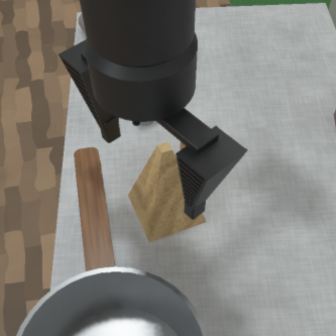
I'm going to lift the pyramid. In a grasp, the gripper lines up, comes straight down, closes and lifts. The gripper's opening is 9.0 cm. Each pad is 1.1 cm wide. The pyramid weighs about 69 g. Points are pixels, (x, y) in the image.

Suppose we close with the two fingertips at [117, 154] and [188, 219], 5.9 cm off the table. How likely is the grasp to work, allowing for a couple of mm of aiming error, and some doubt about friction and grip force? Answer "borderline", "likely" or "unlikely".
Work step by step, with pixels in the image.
Way in: clear.
The fingers overlap it by 0.2 cm from their tips.
They meet a corner or a slope.
That's too steep for friction to hold.
Answer: unlikely
